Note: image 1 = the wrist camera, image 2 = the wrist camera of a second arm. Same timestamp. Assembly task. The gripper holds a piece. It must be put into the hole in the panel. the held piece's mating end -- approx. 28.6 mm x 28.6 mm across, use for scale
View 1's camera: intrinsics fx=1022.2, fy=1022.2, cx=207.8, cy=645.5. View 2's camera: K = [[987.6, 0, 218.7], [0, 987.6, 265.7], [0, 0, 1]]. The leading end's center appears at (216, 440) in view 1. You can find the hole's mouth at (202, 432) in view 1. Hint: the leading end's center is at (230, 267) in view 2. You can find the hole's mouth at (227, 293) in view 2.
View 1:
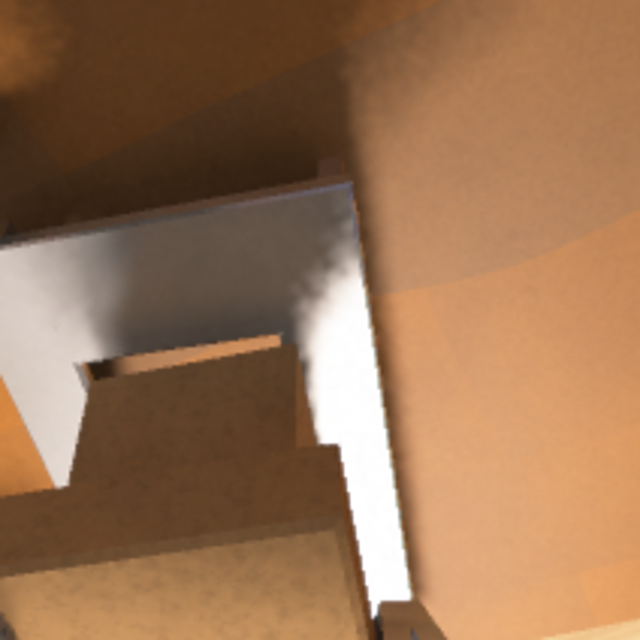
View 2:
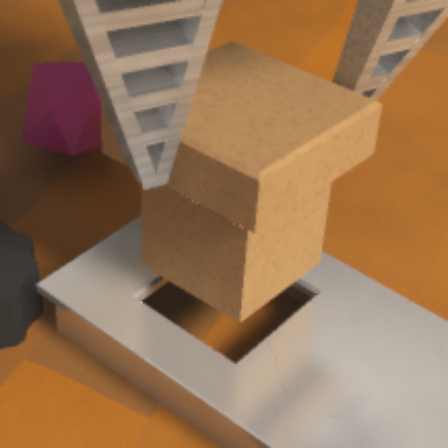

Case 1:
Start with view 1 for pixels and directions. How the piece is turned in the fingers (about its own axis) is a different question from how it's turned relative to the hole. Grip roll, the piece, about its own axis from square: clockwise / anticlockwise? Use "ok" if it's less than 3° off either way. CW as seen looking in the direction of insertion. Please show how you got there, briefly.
Across its leading end, its midline runs from (130, 455) to (306, 425)
Square in the fingers, that would run from (126, 437) to (307, 443)
So it's rolled about 14° anticlockwise
Answer: anticlockwise

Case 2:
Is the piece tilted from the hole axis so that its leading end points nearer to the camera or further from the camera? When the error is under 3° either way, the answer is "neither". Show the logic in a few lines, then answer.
If it were straight, the piece would be seen about 42° from end-on
It's seen about 38° from end-on
Its tail end leans 42 - 38 = 4° nearer to the camera, so its leading end points further from the camera
Answer: further

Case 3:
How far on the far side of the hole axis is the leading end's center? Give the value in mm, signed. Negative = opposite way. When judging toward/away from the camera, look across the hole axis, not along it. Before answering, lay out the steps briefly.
View 1: leading end at (216, 440), hole at (202, 432)
View 2: leading end at (230, 267), hole at (227, 293)
Let g be the gap along the axis, d the offset away from view 1's camera, and s the offset to the right in view 1
s ≈ 2.3 mm
In view 1 it looks 0.8 mm out along the axis: 0.66 g + 0.75 d - 0.01 s = 0.8
In view 2 it looks 5.8 mm out along the axis: 0.72 g - 0.6 d + 0.35 s = 5.8
Solving: g = 4.5 mm, d = -2.9 mm
Answer: -2.9

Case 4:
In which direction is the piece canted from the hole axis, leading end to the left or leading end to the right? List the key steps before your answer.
Leading end at (216, 440)
30 mm back along its center line: (204, 591)
If it were straight, that would be at (191, 599)
The difference has a component of 12.1 px to the right
At about 7.92 px/mm, that's 12.1 / 7.92 = 1.5 mm
Its tail end leans asin(1.5 / 30) = 3° that way, so its leading end points to the left
Answer: left

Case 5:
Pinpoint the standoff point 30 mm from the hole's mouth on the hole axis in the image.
(176, 583)

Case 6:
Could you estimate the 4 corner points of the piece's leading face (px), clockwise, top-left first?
(102, 381), (289, 346), (321, 494), (155, 519)

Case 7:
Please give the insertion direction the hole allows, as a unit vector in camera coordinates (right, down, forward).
[0.11, -0.79, 0.60]

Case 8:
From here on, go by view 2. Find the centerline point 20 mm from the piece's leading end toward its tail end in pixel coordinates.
(236, 193)

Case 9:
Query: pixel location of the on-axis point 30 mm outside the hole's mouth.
(233, 187)

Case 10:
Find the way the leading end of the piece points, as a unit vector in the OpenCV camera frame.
[-0.05, 0.79, 0.61]

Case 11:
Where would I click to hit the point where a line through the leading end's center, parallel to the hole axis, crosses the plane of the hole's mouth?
(229, 282)

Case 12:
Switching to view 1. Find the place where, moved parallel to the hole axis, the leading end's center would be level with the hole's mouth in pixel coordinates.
(220, 420)

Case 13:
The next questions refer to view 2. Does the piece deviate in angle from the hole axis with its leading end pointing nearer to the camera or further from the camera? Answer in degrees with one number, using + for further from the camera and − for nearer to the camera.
-4

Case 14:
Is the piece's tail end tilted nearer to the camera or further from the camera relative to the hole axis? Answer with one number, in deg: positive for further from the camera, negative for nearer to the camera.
4
